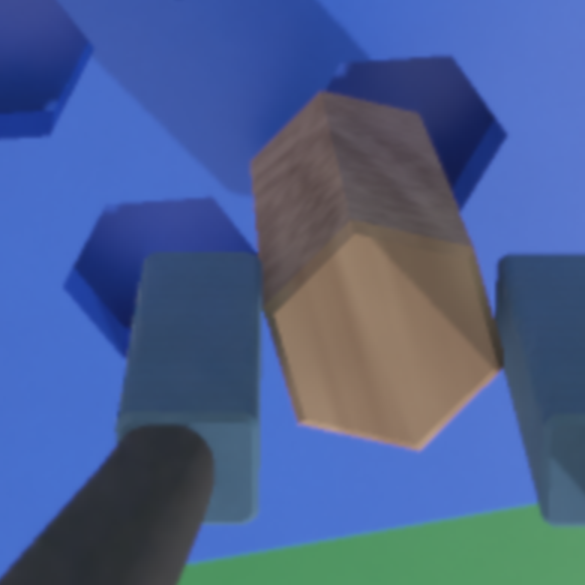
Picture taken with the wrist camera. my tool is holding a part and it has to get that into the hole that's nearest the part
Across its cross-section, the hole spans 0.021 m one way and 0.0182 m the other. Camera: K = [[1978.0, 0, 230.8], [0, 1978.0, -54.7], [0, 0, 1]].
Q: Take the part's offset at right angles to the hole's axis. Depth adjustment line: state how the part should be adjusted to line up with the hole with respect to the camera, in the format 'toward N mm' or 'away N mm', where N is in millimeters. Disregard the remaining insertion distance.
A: toward 2.2 mm
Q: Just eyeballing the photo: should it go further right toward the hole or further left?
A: It should go further right.
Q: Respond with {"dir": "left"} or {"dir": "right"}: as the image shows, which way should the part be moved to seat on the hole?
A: {"dir": "right"}
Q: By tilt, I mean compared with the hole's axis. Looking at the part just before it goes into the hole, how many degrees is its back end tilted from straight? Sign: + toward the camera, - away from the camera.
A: +13.8°
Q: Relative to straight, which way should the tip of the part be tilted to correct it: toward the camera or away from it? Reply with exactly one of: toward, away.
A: toward
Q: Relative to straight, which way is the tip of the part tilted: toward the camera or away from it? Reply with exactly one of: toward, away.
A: away
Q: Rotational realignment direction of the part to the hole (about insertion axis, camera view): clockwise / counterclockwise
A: counterclockwise
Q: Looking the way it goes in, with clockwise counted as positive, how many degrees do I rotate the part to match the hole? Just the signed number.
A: -17.9
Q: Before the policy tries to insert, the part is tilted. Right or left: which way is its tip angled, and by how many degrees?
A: Left, 2.2 degrees
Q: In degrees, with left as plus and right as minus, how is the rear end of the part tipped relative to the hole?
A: -2.2°
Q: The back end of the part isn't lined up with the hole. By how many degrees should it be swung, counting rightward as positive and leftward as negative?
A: -2.2°
